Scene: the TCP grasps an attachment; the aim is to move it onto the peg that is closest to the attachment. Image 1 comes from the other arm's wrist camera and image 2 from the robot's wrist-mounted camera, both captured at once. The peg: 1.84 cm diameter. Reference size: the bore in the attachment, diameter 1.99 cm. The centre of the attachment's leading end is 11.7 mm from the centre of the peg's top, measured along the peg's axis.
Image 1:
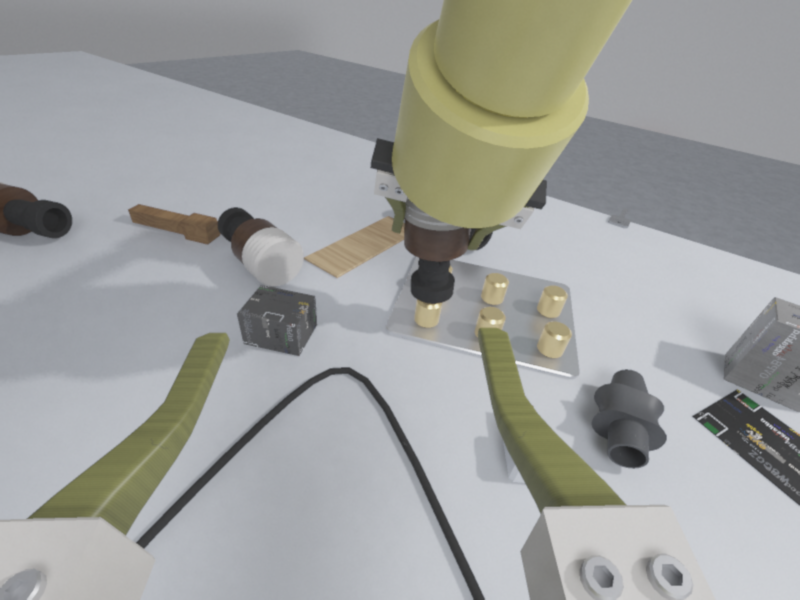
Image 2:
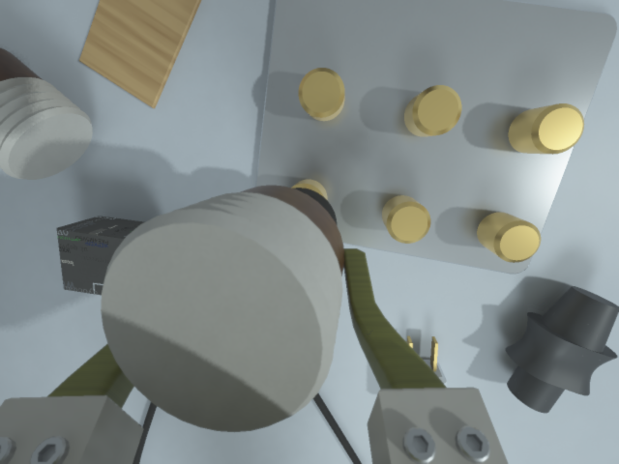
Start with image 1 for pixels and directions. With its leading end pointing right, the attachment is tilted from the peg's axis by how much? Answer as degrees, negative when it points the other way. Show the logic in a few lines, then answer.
Leading end at [431, 290]
50 mm back along its center line: [437, 224]
If it were straight, that would be at [443, 224]
The difference has a component of 5.5 px left
At about 1.66 px/mm, that's 5.5 / 1.66 = 3.3 mm
Its back end leans asin(3.3 / 50) = 4° that way, so its leading end points right
Answer: +4
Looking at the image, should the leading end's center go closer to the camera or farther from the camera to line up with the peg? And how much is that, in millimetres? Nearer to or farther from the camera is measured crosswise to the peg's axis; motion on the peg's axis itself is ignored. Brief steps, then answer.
Image 1: leading end at [431, 290], peg at [429, 298]
Image 2: leading end at [300, 224], peg at [303, 205]
Let g be the gap along the axis, d the offset away from image 1's camera, and s the offset to the right in image 1
s ≈ 0.3 mm
In image 1 it looks 5.8 mm out along the axis: 0.79 g + 0.61 d = 5.8
In image 2 it looks 7.1 mm out along the axis: 0.22 g - 0.84 d - 0.5 s = 7.1
Solving: g = 11.7 mm, d = -5.6 mm
Answer: 5.6 mm farther
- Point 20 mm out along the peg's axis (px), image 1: [433, 275]
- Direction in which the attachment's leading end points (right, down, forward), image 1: [-0.03, 0.77, 0.63]
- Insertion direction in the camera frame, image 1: [-0.10, 0.77, 0.63]
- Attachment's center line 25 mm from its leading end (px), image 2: [284, 242]
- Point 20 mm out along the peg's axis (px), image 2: [297, 215]
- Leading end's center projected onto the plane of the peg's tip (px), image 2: [303, 218]
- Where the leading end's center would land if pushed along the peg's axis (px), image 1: [429, 303]
